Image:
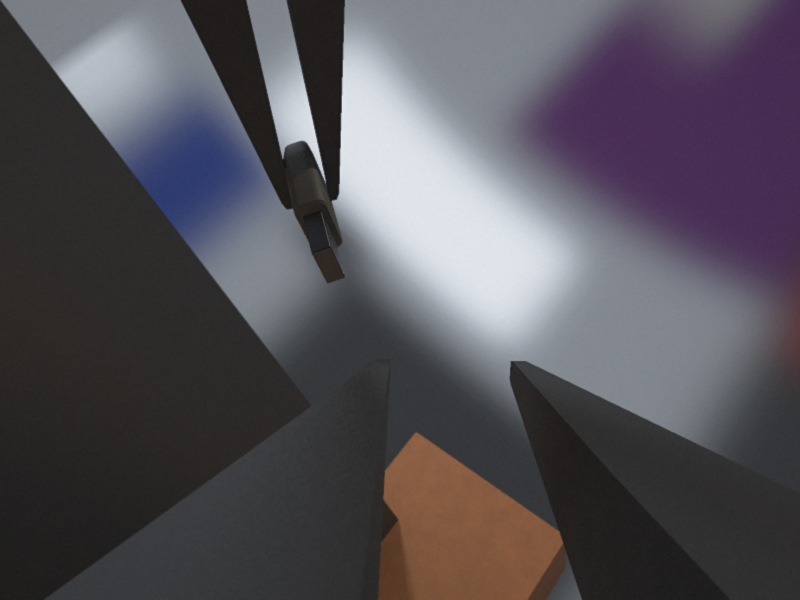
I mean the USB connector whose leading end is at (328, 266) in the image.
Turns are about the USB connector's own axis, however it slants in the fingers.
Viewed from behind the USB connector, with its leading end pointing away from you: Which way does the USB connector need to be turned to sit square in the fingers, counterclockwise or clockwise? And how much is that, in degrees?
counterclockwise, 10 degrees

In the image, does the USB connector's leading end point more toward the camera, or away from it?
toward
